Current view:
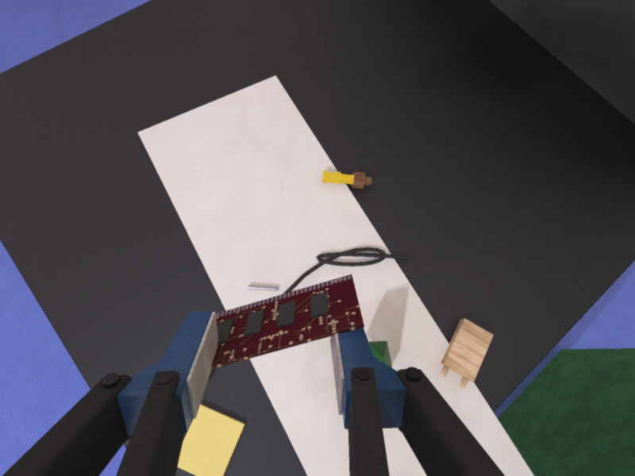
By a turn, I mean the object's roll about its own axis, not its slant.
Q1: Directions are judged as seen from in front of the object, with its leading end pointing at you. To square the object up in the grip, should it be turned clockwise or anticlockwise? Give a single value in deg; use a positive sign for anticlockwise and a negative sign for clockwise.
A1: 19
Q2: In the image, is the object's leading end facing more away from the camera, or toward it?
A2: away
